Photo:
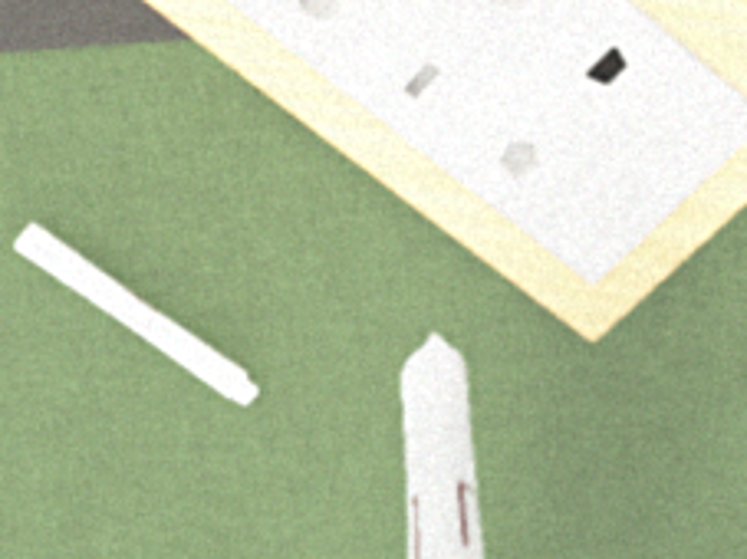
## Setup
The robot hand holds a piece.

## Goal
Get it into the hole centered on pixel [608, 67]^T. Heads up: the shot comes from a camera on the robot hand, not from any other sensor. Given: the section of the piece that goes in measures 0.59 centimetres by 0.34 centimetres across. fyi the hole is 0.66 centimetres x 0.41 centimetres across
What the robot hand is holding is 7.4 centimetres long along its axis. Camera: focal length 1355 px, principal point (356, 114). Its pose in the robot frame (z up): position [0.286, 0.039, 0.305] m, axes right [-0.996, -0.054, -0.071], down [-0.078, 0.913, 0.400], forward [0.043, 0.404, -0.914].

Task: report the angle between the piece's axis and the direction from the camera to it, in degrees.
25
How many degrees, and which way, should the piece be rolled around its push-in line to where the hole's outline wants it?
11° clockwise.
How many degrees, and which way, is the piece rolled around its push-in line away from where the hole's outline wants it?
11° counterclockwise.
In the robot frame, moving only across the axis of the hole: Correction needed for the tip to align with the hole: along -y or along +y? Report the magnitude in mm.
19.7 mm -y
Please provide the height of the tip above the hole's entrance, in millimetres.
50.0
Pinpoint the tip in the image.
(432, 358)
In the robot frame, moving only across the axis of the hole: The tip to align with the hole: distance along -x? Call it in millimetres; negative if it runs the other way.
23.4
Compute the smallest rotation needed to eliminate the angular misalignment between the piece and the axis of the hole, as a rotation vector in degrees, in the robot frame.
[-9, 2, 0]
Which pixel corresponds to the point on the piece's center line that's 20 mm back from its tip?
(438, 439)
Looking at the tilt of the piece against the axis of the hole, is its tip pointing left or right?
Left
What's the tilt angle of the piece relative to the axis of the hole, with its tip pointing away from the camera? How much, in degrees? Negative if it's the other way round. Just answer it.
8
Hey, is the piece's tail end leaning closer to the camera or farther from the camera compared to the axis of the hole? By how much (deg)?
8° closer
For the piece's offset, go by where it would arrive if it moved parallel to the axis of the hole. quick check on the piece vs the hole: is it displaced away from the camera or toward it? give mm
away from the camera, 14.8 mm
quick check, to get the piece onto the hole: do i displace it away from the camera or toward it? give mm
toward the camera, 14.8 mm
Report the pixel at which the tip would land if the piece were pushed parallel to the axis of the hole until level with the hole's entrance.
(438, 174)
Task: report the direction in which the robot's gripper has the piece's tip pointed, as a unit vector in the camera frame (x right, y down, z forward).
[0.03, -0.26, 0.97]
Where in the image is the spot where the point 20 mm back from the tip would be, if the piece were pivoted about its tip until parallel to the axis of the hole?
(429, 464)
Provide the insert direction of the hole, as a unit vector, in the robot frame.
[0.00, 0.00, -1.00]
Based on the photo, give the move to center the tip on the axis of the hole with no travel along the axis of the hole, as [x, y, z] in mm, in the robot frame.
[-23.4, -19.7, 0.0]
